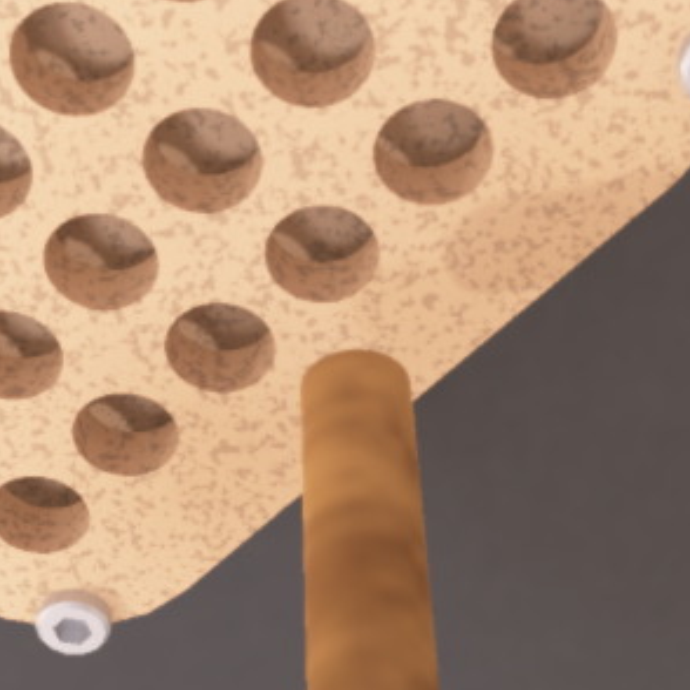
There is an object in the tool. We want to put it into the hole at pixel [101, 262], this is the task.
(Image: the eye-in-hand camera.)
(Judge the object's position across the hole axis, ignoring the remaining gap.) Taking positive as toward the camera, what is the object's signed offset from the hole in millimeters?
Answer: -1.0 mm

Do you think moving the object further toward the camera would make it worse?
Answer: No

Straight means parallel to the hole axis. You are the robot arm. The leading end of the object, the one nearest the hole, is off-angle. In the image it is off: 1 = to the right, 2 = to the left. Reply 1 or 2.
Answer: 2

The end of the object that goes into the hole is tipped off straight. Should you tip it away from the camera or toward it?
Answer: away

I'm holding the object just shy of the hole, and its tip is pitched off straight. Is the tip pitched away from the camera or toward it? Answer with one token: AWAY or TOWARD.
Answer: TOWARD

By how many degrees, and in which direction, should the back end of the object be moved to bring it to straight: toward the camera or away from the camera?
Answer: 9.5°, toward the camera

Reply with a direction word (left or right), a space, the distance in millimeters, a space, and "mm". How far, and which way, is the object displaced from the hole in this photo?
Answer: right 20.1 mm
